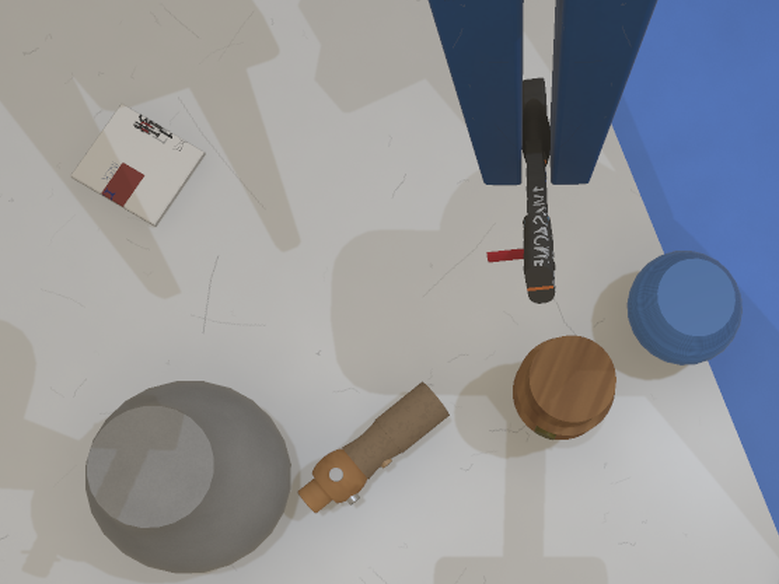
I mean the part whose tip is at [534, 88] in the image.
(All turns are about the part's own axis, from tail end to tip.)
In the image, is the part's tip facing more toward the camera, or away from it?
away
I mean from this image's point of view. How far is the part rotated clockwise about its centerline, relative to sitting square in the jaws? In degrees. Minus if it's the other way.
-7.7
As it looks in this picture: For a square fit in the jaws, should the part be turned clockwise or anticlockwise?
clockwise
